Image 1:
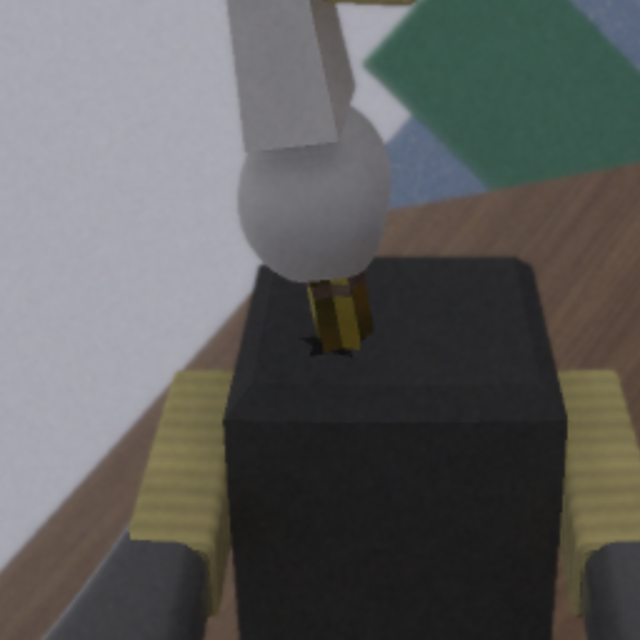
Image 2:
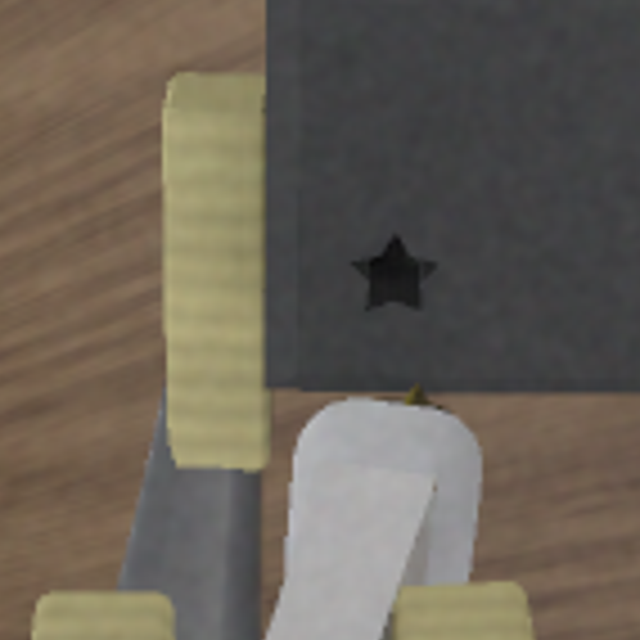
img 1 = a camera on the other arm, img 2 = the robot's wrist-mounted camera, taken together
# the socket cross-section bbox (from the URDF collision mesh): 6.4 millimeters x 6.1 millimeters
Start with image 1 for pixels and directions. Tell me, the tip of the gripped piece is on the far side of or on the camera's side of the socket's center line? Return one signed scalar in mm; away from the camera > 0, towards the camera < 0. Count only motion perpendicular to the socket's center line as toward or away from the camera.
-8.5
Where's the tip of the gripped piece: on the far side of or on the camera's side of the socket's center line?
Camera's side
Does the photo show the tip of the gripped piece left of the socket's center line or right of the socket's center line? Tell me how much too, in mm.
Right, 1.2 mm
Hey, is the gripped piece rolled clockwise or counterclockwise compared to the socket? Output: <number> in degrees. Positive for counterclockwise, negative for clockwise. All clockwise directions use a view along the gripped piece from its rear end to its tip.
-4
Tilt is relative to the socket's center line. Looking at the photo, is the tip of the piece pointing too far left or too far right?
It's pointing too far right.
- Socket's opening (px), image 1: [331, 343]
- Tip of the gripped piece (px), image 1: [344, 340]
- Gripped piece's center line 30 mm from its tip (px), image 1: [283, 9]
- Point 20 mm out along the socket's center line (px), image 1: [328, 145]
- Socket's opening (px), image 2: [394, 276]
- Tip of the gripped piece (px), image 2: [415, 414]
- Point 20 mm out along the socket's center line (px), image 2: [395, 403]
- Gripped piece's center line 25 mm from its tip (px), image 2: [355, 597]
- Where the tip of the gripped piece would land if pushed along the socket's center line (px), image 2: [414, 384]
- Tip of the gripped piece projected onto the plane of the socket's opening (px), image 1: [345, 387]
